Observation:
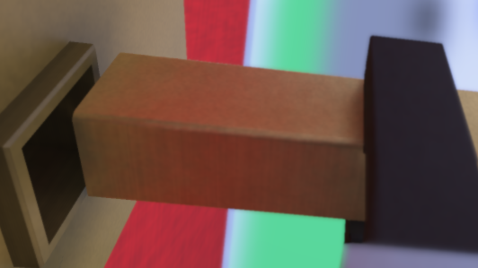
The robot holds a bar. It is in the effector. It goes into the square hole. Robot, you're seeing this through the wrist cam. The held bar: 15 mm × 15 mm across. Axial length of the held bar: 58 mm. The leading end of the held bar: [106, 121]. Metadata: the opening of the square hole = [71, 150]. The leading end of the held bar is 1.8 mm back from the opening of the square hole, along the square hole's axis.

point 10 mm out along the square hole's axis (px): [148, 158]
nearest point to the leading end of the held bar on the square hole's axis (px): [85, 152]
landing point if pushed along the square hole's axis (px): [92, 120]
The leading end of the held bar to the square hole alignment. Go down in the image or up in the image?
down
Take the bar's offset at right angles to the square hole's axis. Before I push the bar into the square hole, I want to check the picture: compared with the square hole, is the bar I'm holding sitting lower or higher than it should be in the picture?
higher
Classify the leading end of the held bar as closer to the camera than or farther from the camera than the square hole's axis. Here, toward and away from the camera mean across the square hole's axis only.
farther
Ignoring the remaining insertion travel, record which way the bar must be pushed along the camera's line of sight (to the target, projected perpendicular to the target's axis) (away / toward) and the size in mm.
Toward, 4.3 mm
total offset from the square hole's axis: 6.1 mm
